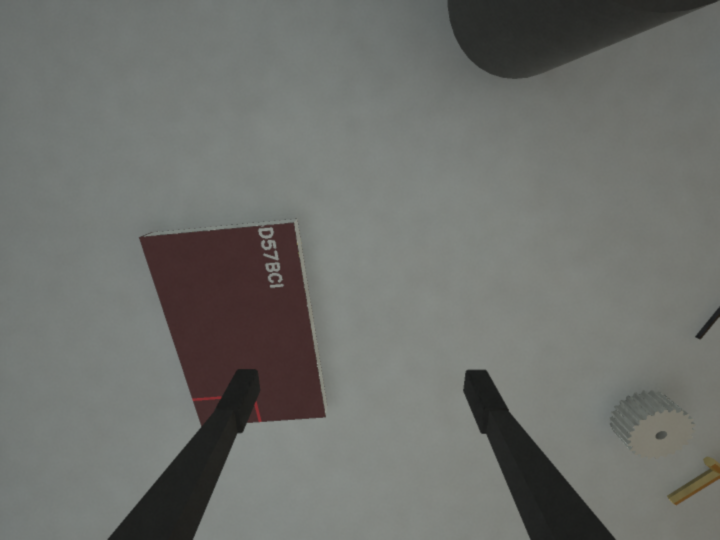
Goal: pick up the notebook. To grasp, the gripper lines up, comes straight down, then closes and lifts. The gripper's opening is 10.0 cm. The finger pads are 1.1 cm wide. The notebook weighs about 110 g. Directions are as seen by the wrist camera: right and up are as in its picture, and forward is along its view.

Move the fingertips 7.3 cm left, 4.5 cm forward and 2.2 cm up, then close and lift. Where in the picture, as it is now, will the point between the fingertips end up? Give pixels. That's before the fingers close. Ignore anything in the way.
[243, 321]

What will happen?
It's held firmly, and lifts cleanly.
